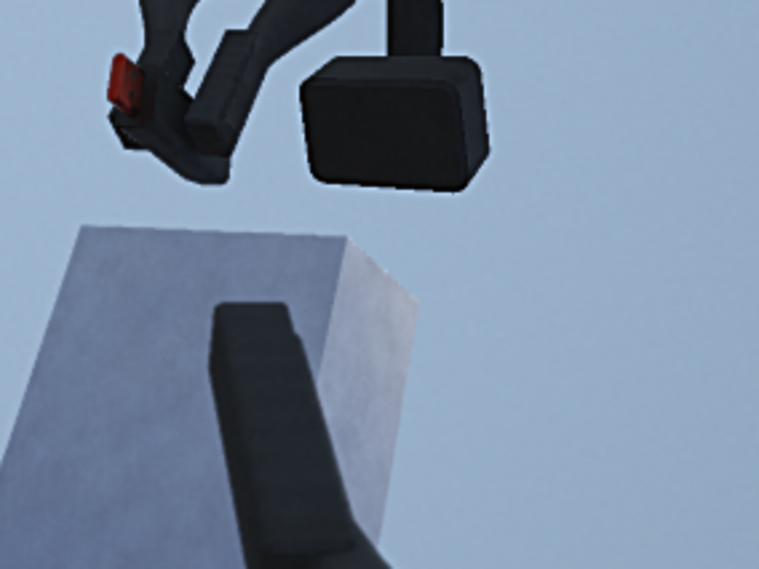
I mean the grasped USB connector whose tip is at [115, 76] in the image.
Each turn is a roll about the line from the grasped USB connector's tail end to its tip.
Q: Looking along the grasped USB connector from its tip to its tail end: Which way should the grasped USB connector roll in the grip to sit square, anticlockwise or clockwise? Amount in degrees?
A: 6° clockwise
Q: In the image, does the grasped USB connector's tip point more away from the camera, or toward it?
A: toward
